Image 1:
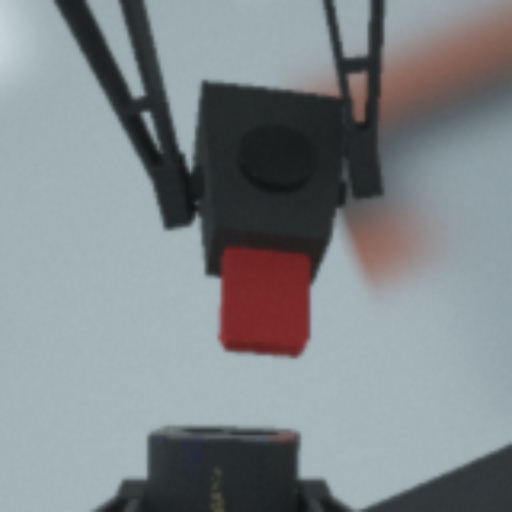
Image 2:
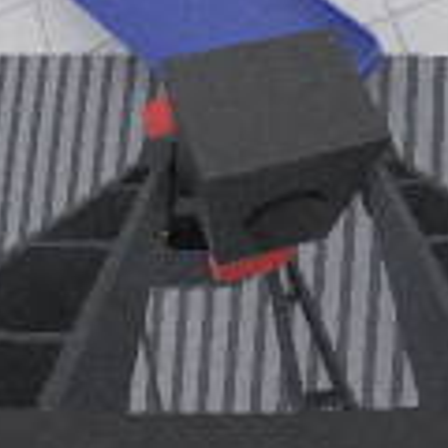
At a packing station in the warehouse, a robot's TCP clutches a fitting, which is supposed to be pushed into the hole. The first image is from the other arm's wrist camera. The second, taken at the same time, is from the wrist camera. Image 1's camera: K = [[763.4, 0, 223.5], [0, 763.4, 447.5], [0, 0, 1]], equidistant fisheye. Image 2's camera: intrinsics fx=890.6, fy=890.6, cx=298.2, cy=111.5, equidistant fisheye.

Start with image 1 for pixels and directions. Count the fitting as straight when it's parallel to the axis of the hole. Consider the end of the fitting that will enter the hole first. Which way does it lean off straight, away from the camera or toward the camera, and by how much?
Toward the camera, 25.5°
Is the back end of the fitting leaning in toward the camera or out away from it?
away
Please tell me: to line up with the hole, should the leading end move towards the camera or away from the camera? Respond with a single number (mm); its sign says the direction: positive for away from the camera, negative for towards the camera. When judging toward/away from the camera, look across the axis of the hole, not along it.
11
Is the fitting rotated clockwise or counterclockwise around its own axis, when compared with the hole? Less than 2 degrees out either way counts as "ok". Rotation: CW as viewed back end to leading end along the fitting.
counterclockwise
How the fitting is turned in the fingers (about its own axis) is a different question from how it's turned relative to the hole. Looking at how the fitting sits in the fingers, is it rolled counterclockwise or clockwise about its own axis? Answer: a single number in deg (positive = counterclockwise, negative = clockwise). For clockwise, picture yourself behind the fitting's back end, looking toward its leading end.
19.0
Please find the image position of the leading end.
[263, 349]
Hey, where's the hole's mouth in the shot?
[230, 432]
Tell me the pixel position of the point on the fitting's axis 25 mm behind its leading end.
[266, 249]
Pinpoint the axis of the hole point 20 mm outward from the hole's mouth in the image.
[231, 343]
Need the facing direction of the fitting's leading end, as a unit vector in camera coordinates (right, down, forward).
[-0.05, 0.95, -0.31]
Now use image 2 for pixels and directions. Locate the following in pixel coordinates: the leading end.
[249, 265]
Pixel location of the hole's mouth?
[206, 232]
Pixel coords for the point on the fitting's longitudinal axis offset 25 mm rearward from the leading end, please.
[257, 207]
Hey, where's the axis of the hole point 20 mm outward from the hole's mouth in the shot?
[214, 223]
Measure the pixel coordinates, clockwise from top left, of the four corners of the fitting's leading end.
[213, 263], [277, 246], [285, 266], [220, 283]
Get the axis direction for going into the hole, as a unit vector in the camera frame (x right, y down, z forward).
[-0.19, 0.25, 0.95]
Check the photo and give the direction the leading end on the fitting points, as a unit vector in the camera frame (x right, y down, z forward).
[-0.11, 0.64, 0.76]
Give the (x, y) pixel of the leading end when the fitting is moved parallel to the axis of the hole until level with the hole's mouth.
[239, 270]
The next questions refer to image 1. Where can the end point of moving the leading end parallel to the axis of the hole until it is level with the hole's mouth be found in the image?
[261, 438]
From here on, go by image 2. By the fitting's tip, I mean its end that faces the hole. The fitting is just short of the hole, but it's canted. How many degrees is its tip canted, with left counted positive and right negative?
-3.5°
